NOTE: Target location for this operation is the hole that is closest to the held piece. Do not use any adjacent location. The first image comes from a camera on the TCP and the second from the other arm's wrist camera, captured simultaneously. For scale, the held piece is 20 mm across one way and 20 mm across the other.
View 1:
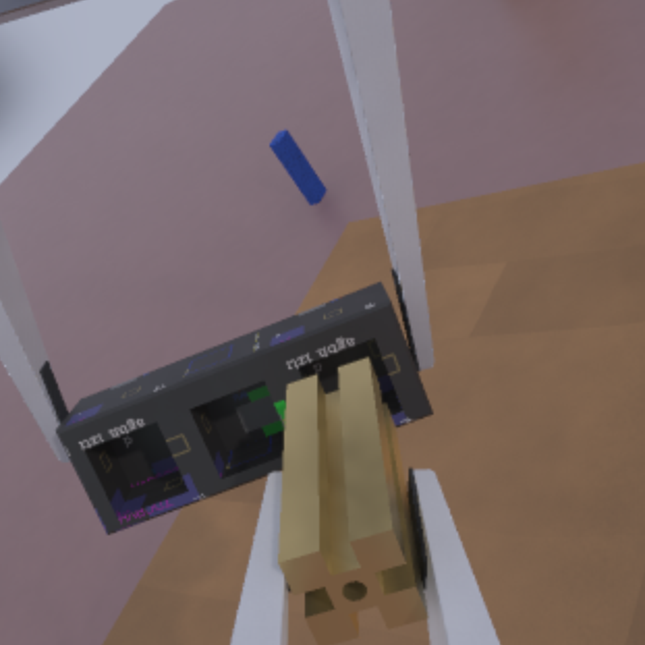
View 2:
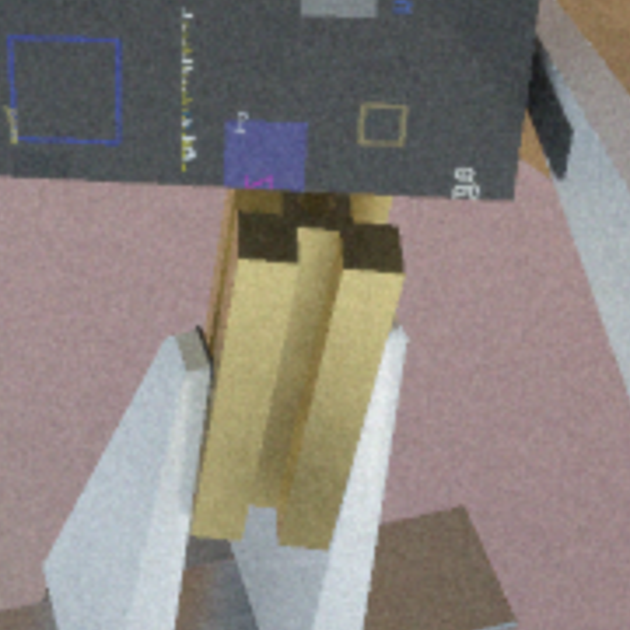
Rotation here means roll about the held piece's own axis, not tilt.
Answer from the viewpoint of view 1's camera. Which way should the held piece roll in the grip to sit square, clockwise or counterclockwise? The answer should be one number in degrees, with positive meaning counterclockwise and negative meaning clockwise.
-19

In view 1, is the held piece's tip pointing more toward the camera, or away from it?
away

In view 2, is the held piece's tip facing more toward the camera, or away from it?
toward
